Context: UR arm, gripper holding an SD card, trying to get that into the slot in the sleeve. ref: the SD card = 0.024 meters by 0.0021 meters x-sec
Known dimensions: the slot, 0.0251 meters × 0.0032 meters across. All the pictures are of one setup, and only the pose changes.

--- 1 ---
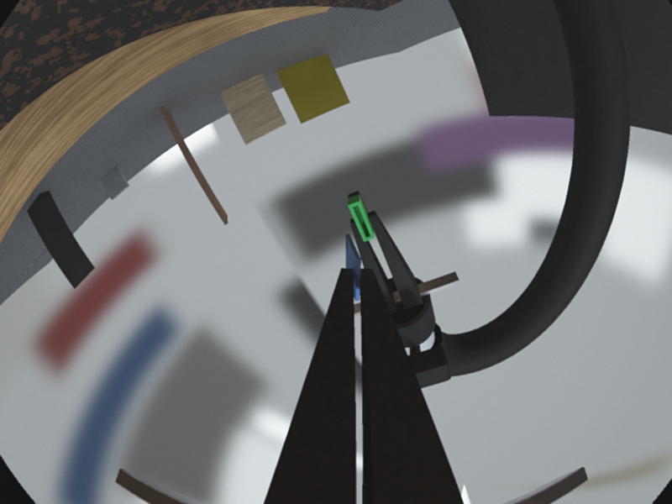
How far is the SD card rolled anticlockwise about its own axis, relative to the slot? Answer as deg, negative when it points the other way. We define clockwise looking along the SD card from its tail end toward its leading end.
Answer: -23
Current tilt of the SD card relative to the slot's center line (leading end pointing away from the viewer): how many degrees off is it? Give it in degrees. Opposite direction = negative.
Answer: 5
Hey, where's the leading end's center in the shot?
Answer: [347, 252]
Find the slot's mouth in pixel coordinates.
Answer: [361, 222]
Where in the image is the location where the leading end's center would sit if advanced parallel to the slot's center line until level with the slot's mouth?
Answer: [347, 228]

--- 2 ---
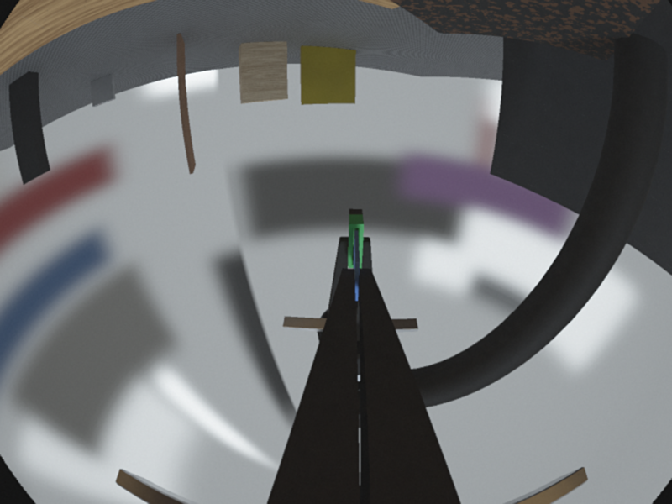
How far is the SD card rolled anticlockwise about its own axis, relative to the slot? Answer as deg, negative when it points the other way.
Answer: 0
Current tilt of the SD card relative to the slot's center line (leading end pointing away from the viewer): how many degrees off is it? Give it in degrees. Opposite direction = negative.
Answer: 0
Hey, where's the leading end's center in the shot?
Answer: [355, 248]
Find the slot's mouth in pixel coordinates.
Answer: [355, 247]
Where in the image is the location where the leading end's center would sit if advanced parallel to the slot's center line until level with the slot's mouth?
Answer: [355, 247]
